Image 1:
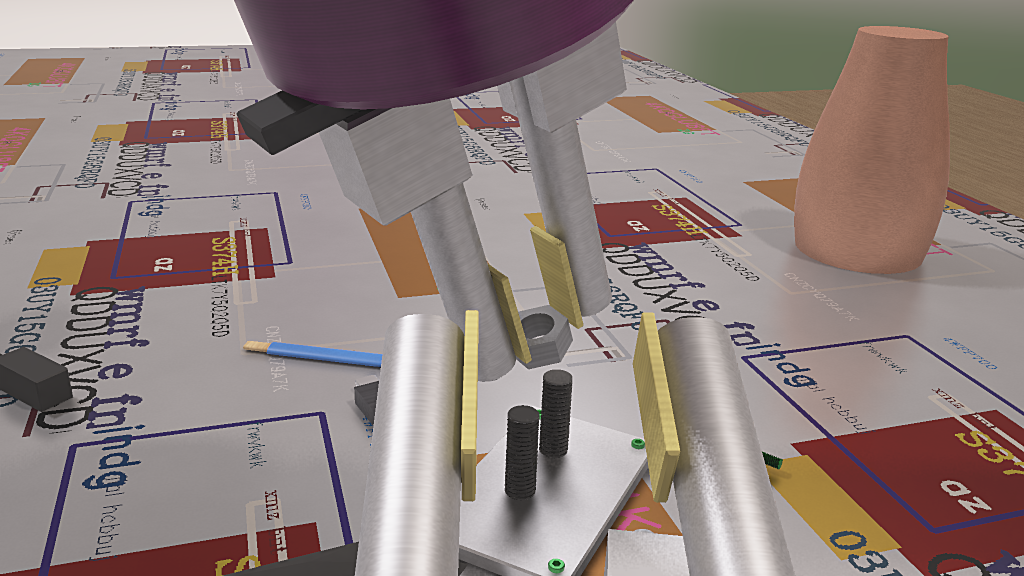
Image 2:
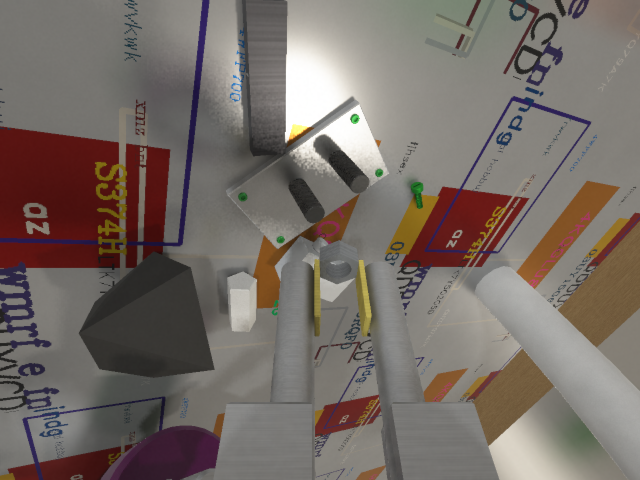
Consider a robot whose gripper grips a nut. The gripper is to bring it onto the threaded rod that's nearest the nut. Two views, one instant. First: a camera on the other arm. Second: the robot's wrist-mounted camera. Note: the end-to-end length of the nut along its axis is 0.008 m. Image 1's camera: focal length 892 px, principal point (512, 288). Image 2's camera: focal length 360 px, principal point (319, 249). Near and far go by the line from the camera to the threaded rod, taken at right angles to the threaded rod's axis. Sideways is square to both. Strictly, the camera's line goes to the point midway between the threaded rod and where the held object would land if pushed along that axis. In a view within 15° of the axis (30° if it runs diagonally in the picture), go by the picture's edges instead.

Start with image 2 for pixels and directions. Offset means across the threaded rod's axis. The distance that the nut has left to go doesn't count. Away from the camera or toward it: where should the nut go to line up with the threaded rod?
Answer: Toward it

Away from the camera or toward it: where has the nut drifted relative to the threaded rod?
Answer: Away from it

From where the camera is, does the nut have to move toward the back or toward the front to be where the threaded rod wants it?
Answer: front

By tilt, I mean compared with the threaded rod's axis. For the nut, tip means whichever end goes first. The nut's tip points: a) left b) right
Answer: b

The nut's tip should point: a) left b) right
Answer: a
